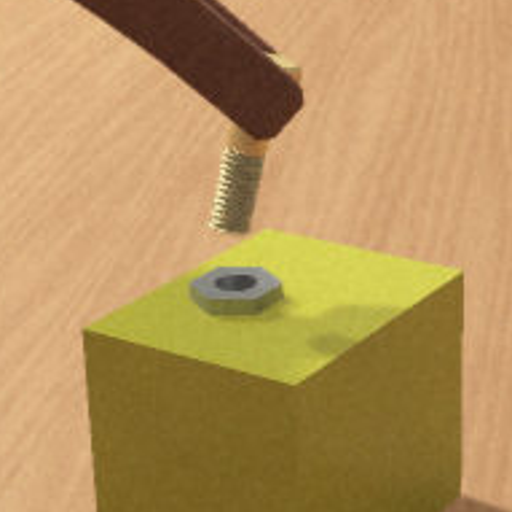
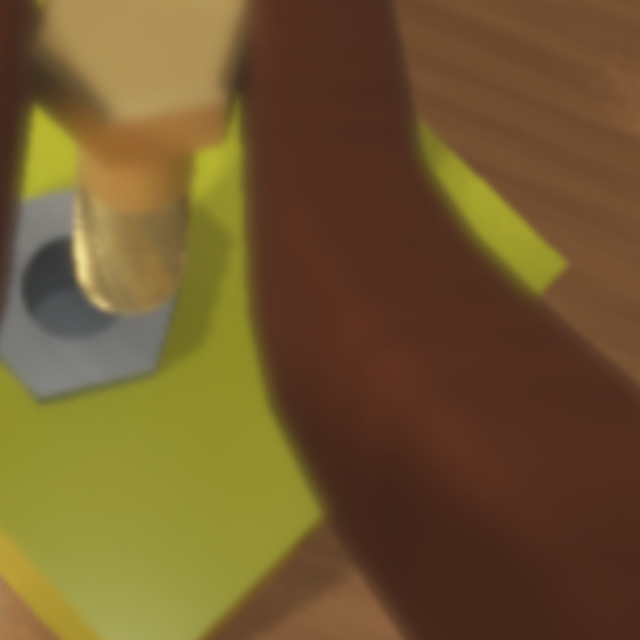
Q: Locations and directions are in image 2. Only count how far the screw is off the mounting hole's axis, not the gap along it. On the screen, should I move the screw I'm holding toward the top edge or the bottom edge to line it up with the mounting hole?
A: top
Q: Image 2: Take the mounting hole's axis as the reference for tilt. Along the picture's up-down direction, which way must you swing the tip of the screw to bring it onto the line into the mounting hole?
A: Upward
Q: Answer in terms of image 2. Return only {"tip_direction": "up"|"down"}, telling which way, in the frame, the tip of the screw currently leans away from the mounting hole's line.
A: {"tip_direction": "down"}
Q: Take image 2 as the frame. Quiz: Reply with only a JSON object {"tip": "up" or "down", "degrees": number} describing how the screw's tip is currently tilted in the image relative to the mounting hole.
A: {"tip": "down", "degrees": 14}
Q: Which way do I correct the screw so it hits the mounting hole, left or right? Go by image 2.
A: left
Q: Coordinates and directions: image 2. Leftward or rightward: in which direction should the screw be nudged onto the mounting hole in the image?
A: Leftward
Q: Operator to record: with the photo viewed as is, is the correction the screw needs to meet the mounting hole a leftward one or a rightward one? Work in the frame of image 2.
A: Leftward
